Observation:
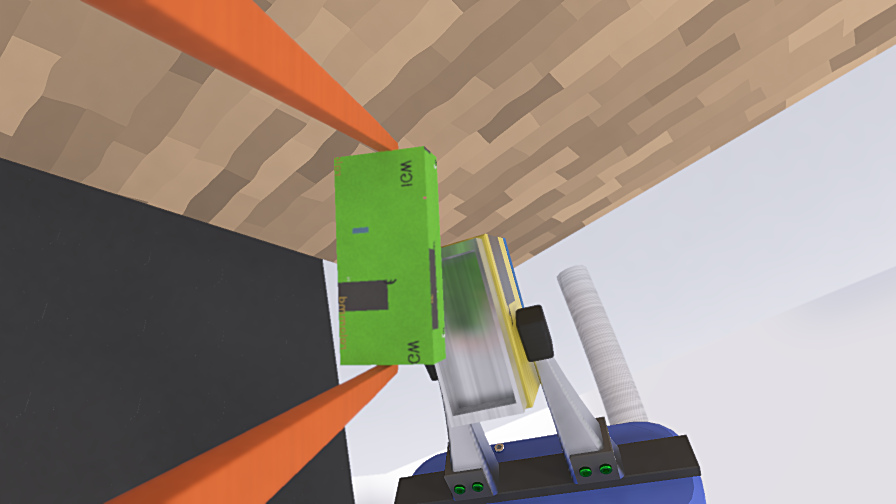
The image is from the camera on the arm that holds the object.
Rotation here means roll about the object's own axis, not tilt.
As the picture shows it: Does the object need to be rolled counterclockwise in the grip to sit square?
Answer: No
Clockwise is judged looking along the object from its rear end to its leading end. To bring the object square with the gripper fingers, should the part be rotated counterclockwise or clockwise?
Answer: Clockwise
